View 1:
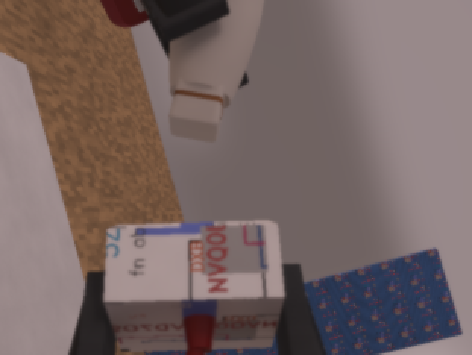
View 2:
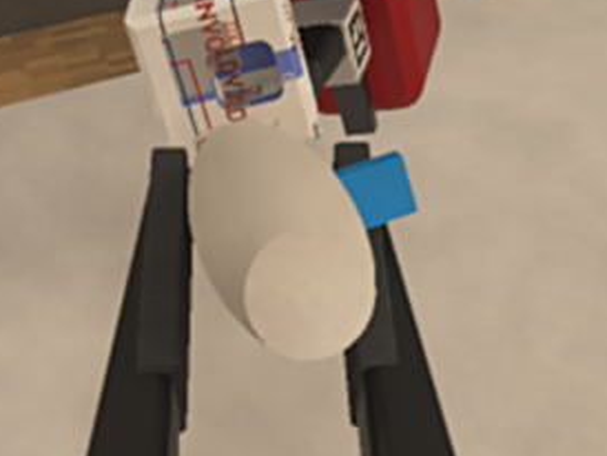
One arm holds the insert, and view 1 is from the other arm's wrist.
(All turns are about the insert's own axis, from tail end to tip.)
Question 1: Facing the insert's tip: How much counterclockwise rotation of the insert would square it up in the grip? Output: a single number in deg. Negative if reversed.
+15
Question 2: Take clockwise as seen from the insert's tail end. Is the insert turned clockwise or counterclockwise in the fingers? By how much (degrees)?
Counterclockwise, 15 deg
